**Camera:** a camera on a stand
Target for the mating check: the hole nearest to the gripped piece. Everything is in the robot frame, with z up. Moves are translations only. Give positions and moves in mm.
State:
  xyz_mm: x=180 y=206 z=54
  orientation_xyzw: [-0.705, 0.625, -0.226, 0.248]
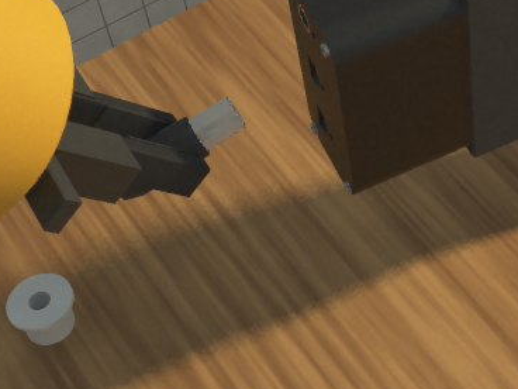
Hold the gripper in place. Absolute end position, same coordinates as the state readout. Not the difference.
x=180 y=206 z=54
